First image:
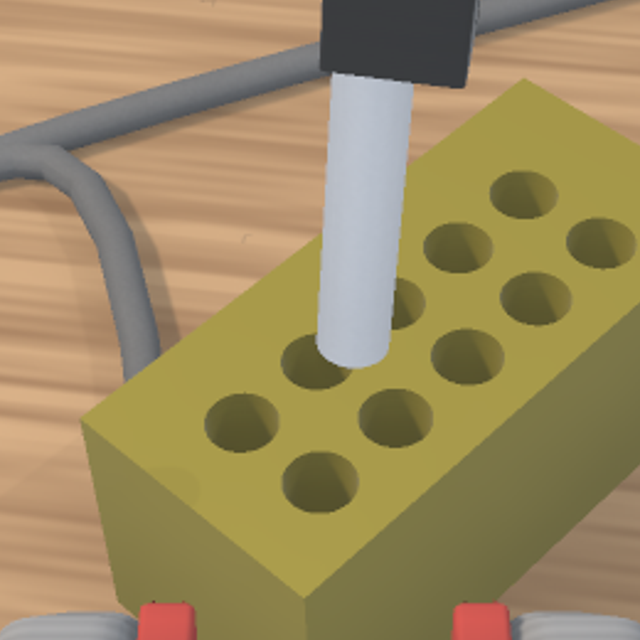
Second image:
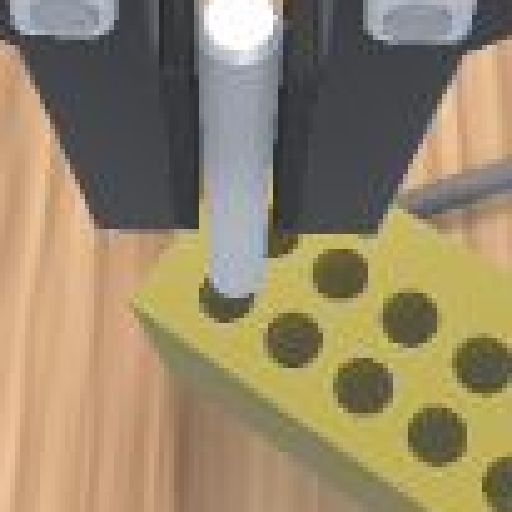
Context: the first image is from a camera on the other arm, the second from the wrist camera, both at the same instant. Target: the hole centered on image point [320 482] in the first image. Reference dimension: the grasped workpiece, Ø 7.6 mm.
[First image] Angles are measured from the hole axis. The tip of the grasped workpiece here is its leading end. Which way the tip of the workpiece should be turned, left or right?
It should be turned to the right.
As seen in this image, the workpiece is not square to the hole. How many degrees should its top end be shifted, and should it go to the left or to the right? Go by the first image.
4 degrees, to the left
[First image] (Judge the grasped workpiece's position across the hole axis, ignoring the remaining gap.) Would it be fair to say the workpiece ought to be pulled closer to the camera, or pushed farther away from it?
pulled
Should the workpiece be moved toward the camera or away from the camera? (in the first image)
toward the camera
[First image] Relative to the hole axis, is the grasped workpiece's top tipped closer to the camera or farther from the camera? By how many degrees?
Farther, 6 degrees
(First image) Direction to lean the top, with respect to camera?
Toward the camera.
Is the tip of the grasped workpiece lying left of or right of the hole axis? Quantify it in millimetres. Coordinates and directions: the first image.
Right, 4.0 mm
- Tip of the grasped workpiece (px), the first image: (352, 348)
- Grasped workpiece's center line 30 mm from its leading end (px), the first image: (370, 116)
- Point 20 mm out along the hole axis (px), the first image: (314, 367)
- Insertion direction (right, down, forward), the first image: [0.03, 0.62, 0.78]
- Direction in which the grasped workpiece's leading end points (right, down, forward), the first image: [-0.05, 0.71, 0.71]
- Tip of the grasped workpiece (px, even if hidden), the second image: (235, 272)
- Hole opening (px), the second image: (226, 295)
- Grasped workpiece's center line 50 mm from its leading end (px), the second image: (237, 130)
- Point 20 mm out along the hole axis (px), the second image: (209, 248)
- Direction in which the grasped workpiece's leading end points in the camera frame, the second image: [0.02, 0.39, 0.92]
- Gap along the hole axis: 19.4 mm
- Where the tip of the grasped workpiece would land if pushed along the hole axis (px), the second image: (249, 316)
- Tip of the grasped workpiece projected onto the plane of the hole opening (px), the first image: (355, 459)
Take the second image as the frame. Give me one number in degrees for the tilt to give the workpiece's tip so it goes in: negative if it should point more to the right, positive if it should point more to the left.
-5°
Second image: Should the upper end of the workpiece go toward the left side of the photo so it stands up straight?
Yes
